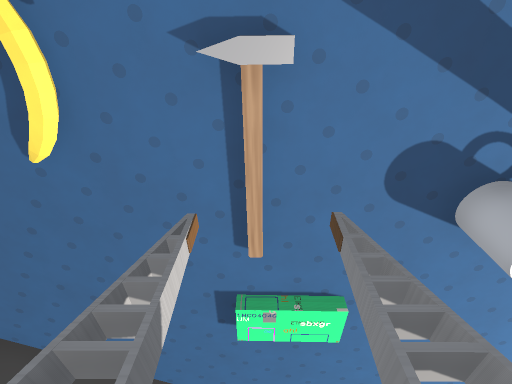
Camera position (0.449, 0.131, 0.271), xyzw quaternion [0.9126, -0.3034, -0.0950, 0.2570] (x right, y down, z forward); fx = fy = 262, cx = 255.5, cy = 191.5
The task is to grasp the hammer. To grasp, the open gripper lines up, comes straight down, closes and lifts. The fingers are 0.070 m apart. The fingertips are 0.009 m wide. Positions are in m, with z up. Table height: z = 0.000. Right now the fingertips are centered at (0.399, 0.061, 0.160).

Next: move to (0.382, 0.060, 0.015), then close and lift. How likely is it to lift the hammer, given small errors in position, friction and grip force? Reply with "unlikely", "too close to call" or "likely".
too close to call
